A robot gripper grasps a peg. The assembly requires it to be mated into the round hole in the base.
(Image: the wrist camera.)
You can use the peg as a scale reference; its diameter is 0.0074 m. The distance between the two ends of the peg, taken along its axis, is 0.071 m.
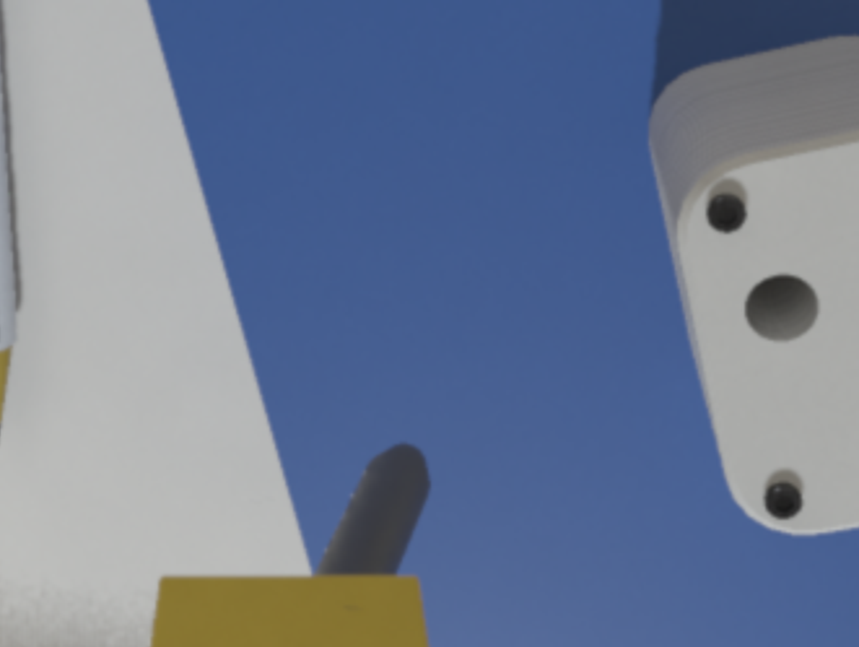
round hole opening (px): (781,308)
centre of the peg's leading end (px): (405,462)
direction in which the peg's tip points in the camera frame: [0.27, -0.33, 0.90]
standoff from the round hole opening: 4.5 mm
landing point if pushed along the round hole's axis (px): (407,444)
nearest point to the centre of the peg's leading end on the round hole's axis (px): (788,324)
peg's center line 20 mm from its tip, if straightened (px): (395,555)

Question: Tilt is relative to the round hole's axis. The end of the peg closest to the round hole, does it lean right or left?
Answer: It leans right.

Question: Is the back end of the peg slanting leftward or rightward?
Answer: It slants leftward.

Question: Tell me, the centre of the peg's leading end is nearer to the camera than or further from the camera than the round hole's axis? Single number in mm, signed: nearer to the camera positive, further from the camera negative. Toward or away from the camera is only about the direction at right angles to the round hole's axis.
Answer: -11.8

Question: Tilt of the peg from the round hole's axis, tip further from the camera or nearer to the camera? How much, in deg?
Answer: 0°
